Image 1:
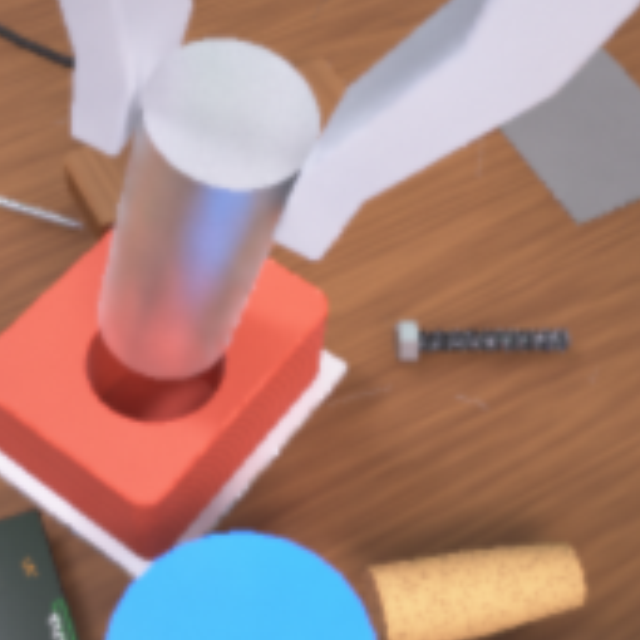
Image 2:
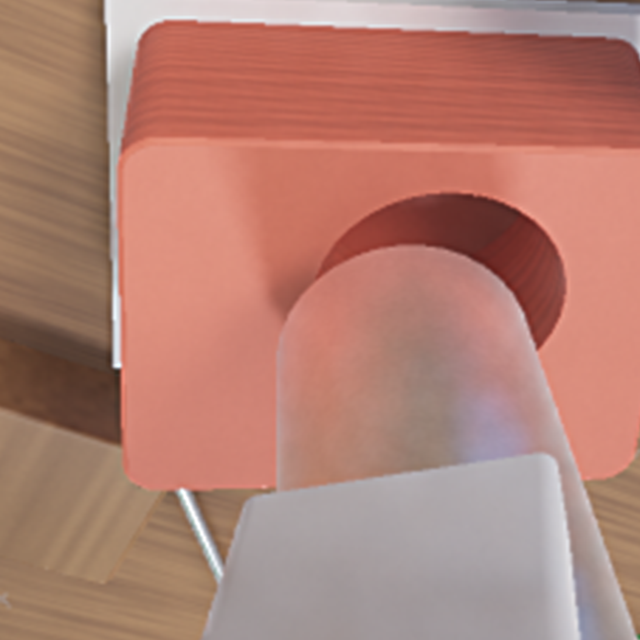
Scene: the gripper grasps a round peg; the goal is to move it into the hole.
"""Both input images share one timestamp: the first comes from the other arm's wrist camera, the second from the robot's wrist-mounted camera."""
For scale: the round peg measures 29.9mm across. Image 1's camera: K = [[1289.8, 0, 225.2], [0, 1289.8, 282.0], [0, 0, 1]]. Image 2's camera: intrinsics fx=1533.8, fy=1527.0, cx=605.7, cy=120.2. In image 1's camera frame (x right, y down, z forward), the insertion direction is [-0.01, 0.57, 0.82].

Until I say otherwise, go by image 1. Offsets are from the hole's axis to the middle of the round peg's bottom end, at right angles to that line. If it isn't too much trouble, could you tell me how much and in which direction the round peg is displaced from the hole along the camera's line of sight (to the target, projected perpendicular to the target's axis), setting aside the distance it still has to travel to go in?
4.5 mm away from the camera
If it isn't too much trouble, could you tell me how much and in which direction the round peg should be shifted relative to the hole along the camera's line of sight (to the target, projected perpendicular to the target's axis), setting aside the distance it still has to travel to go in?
4.5 mm toward the camera
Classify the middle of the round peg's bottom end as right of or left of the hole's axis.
right
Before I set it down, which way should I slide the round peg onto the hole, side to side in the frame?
Left
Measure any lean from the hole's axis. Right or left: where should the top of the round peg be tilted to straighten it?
left
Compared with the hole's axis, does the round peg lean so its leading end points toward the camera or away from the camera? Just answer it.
away
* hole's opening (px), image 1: (155, 360)
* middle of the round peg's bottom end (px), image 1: (166, 315)
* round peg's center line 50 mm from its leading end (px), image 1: (204, 197)
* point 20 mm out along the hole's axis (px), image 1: (152, 310)
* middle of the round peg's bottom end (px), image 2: (405, 362)
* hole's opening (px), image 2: (441, 297)
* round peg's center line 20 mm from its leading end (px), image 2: (420, 449)
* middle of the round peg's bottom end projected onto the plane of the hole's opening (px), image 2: (398, 303)
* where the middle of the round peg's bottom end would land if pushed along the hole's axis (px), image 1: (167, 343)
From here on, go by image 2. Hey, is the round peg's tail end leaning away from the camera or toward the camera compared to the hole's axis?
toward
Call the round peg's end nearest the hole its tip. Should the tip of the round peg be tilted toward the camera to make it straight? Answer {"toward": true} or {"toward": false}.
{"toward": true}
